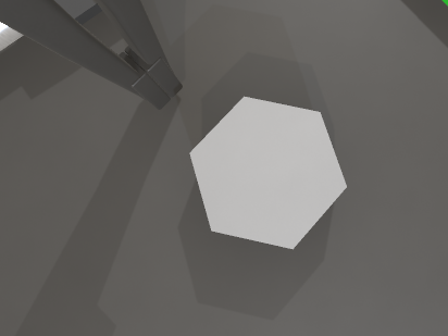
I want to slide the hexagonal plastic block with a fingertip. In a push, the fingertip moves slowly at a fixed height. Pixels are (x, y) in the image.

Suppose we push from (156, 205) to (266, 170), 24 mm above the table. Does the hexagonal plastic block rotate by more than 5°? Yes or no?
No

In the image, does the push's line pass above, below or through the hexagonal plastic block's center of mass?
Through it

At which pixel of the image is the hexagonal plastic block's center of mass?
(268, 173)

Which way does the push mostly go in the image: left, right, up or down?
right
